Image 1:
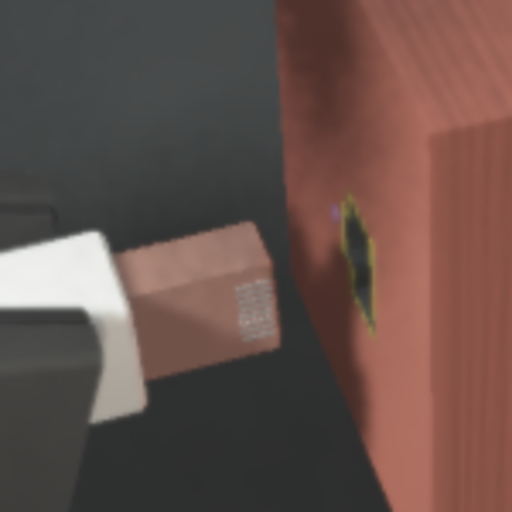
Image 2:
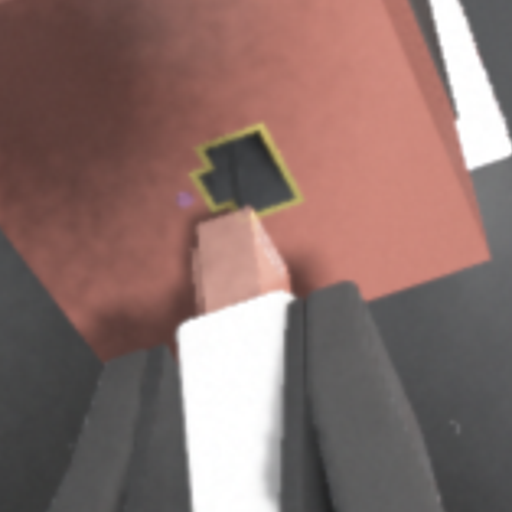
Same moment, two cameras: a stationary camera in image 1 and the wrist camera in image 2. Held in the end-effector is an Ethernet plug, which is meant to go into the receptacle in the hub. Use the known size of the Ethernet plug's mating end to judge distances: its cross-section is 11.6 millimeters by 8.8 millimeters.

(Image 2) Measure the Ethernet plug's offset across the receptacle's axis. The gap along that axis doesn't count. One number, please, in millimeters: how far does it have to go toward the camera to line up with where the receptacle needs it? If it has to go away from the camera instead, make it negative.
+2.6 mm

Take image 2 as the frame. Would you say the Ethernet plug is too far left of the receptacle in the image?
Yes

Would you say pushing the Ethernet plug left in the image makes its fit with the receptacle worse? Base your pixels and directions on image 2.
Yes

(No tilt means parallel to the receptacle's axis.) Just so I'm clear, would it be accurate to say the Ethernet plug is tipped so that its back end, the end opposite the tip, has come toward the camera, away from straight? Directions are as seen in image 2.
No

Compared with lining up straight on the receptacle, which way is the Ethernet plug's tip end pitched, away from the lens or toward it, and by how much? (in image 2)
Toward the lens, 1.5°
